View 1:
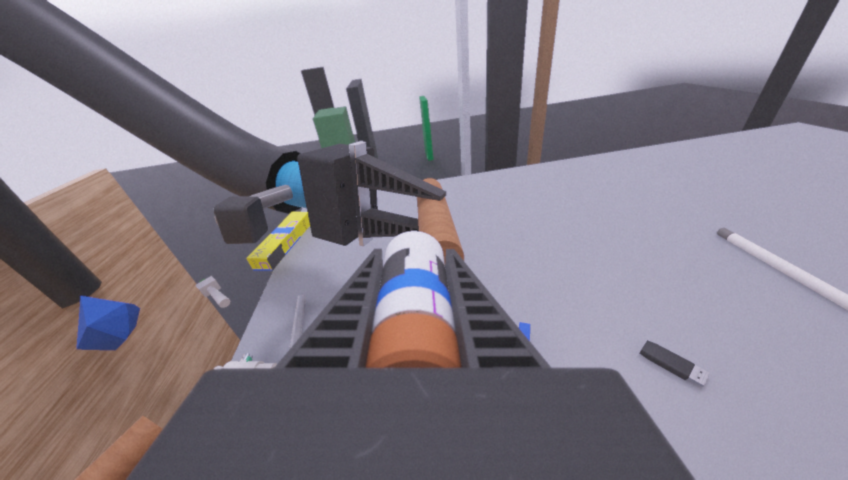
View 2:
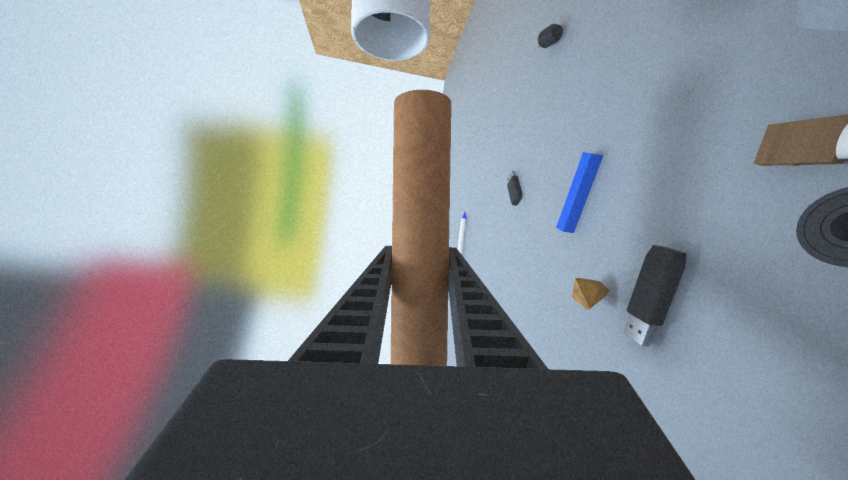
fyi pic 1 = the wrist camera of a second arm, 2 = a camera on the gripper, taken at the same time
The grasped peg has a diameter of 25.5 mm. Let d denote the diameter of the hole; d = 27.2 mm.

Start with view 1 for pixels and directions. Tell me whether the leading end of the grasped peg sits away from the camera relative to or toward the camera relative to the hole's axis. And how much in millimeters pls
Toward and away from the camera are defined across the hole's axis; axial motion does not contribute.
away, 14.0 mm
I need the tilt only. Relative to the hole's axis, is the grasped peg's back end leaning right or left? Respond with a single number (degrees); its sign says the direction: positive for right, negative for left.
-1
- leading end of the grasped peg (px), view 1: (443, 259)
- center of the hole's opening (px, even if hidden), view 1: (414, 256)
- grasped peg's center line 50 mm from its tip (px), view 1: (435, 223)
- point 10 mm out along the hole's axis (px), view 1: (414, 247)
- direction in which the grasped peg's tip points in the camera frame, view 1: [0.03, 0.48, -0.88]
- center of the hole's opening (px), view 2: (391, 38)
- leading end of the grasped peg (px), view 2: (422, 104)
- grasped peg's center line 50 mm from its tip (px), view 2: (420, 216)
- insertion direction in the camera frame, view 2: [0.01, -1.00, -0.04]
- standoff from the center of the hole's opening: 17.2 mm
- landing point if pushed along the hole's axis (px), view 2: (423, 64)
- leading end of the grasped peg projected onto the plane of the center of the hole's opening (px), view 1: (445, 276)
